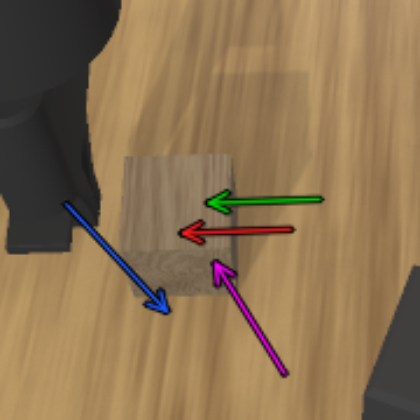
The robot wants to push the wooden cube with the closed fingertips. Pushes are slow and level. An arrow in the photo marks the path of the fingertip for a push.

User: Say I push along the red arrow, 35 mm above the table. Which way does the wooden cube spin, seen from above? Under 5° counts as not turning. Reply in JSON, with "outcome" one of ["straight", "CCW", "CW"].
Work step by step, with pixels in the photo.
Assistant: The push goes from (291, 229) to (182, 233).
In the photo, it goes mostly left.
The center of mass is at (182, 226). Projected to the push's height, it's at (178, 211).
The push's line passes below the center of mass.
Pushing left, below the center of mass, turns it clockwise.
Answer: {"outcome": "CW"}
